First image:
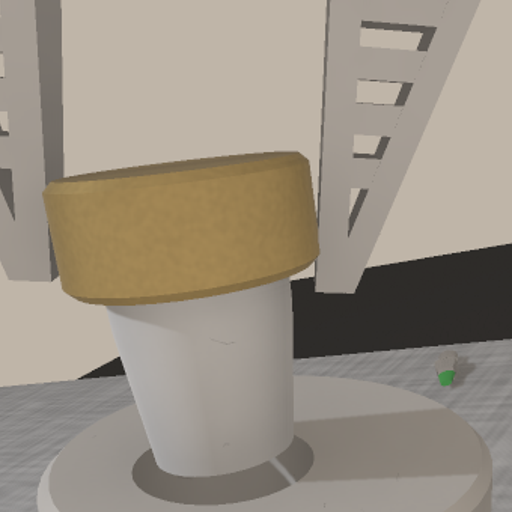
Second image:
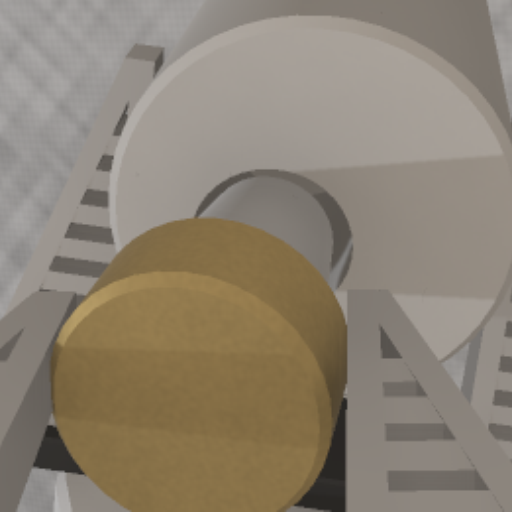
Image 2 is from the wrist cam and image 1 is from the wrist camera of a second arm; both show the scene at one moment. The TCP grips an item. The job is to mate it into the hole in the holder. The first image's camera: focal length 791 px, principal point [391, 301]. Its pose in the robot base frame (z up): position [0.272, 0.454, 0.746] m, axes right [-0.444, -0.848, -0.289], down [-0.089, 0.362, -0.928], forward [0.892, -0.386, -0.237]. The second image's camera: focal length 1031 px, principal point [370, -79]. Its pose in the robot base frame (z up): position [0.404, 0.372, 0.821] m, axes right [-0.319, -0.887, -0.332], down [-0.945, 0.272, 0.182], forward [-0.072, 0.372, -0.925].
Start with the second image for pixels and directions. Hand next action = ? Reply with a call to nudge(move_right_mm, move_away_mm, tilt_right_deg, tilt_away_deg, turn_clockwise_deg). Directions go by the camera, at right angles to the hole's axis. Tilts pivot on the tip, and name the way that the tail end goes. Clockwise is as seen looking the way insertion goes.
nudge(0.4, 1.7, 6, 0, 0)
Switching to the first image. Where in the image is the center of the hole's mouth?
[225, 461]
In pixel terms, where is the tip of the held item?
[225, 445]
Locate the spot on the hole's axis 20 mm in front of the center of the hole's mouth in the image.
[215, 293]
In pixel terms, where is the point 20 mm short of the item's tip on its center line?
[198, 280]
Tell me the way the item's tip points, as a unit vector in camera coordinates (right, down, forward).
[0.11, 0.97, 0.24]
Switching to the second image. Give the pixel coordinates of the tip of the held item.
[269, 236]
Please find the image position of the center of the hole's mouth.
[271, 244]
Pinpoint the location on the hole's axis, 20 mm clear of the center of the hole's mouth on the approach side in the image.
[244, 344]
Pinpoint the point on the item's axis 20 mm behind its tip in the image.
[223, 332]
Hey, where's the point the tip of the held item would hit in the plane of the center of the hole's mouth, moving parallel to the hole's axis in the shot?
[271, 231]
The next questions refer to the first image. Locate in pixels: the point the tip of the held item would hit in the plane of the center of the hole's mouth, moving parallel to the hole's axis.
[226, 454]
